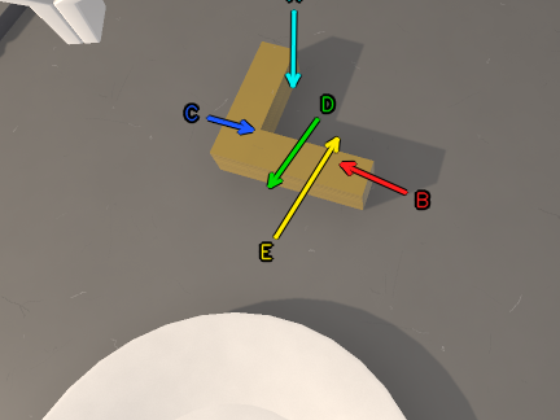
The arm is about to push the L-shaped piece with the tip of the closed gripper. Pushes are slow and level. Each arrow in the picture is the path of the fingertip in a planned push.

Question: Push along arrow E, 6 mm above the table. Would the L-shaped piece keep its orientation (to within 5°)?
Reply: No

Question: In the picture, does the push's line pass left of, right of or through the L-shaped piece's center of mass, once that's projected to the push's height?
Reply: Right of it

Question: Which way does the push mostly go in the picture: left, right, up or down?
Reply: up
